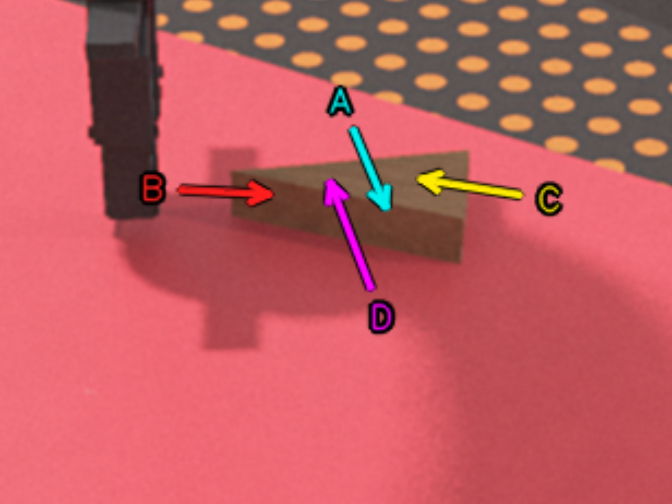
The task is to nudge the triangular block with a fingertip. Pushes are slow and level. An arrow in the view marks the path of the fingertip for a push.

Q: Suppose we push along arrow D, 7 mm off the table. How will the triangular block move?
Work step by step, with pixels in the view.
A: The push goes from (370, 287) to (330, 183).
In the view, it goes mostly up.
The center of mass is at (387, 201).
The push's line passes left of the center of mass.
Pushing up, left of the center of mass, turns it clockwise.
Answer: It slides, and turns clockwise by about 45° (seen from above).
